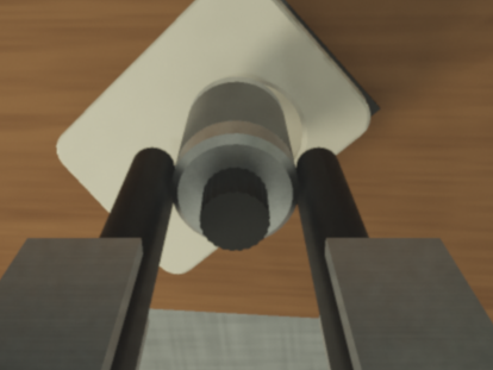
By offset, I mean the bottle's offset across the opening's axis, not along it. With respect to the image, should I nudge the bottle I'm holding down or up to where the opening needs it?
down
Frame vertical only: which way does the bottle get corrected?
Toward the bottom
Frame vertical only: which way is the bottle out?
Toward the top
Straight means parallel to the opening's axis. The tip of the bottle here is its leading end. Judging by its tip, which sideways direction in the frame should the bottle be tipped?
Right
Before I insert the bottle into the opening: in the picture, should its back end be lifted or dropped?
Lifted
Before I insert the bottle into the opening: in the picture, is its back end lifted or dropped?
Dropped
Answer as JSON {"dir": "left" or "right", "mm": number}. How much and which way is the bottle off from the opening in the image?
{"dir": "left", "mm": 3.4}
